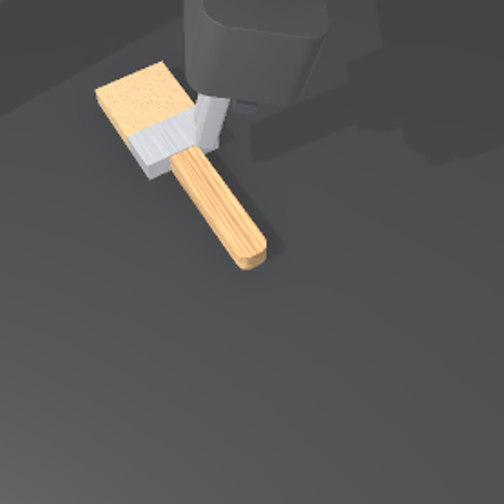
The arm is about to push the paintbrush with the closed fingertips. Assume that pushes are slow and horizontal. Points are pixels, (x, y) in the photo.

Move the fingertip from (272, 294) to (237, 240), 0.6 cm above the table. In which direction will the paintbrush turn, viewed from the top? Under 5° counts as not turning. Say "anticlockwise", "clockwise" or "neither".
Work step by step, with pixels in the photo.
In the photo, it goes mostly up.
The center of mass is at (177, 148).
The push's line passes through the center of mass.
Pushing up, through the center of mass, slides it with almost no turn.
Answer: neither
